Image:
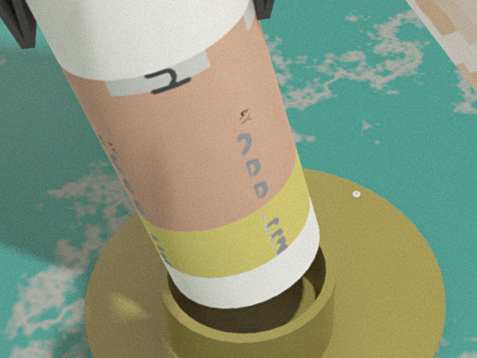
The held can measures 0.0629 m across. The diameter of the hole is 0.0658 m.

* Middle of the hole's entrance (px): (246, 268)
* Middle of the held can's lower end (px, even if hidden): (244, 250)
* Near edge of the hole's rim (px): (252, 333)
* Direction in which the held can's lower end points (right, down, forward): [0.25, 0.65, 0.72]
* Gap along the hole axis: 8.1 mm
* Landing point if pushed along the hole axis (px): (245, 263)
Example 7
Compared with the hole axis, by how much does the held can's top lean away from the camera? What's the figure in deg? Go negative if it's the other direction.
3
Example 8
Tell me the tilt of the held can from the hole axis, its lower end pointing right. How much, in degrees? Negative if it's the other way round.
12
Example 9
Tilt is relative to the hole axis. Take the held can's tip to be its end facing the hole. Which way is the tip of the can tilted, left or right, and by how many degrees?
Right, 12 degrees
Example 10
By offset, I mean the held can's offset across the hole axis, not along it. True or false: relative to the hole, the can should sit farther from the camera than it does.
False
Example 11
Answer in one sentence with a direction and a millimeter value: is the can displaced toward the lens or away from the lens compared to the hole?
It is displaced 2.9 mm away from the lens.
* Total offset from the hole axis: 2.9 mm
